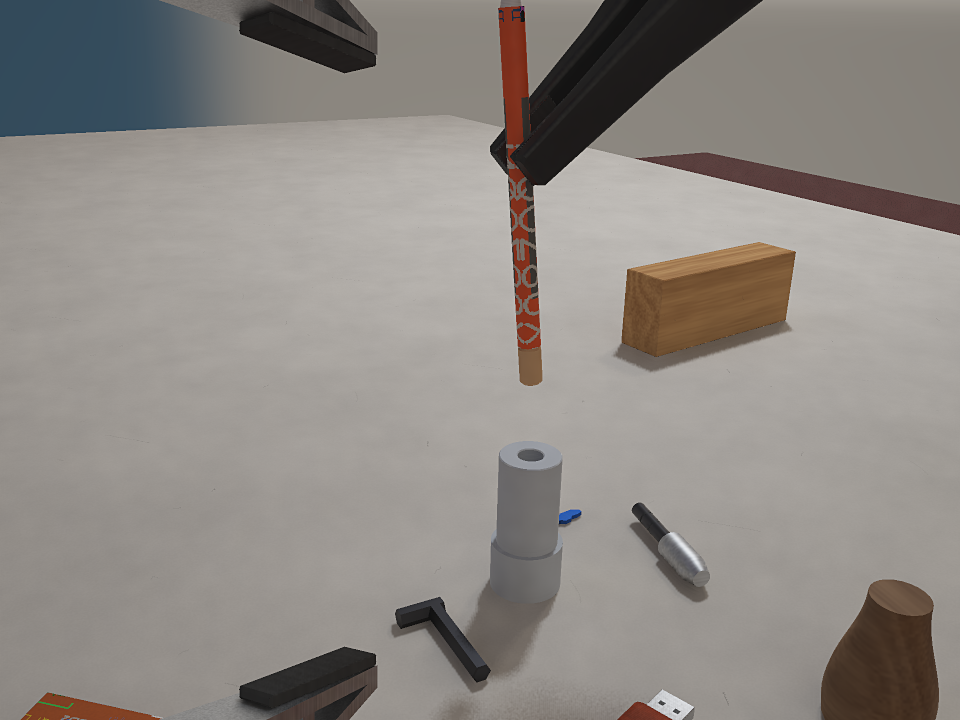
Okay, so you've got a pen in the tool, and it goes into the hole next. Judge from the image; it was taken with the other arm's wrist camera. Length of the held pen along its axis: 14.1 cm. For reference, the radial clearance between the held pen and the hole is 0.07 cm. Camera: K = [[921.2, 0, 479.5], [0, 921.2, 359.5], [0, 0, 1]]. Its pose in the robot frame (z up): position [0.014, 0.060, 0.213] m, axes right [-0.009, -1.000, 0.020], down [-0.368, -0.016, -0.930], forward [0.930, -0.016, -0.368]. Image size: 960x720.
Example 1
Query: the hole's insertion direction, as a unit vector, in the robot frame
[0.00, 0.00, -1.00]

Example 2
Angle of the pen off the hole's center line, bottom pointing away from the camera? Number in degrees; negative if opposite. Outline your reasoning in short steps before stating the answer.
If it were straight, the pen would be seen about 67° from end-on
It's seen about 69° from end-on
Its upper end leans 69 - 67 = 2° farther from the camera, so its bottom points closer to the camera
=> -2

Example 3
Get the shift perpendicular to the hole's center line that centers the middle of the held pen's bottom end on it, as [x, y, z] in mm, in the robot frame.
[0.5, -1.0, 0.0]

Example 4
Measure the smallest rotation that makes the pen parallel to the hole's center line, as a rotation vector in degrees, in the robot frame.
[5, -2, 0]

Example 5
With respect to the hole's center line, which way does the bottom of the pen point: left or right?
Right

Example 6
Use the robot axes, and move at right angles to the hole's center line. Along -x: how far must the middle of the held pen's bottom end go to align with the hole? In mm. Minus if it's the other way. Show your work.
Move right ≈ 1.0 mm, along [-0.08, -1.00, 0.00]
Move farther from the camera ≈ 0.6 mm, along [1.00, -0.08, 0.00]
x: 1.0 × -0.08 + 0.6 × 1.0 = 0.5 mm
=> -0.5

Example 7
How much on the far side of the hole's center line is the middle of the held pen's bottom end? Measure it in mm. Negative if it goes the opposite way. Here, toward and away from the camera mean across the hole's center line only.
-0.6

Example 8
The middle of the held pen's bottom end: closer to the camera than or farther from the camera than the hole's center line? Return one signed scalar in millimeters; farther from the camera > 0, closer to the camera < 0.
-0.6
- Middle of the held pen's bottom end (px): (531, 382)
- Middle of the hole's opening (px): (530, 454)
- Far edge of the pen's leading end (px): (531, 379)
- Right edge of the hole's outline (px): (543, 455)
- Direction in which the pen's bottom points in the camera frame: [0.07, 0.94, 0.33]
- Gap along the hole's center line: 29.1 mm
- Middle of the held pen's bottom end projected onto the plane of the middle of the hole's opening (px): (528, 455)
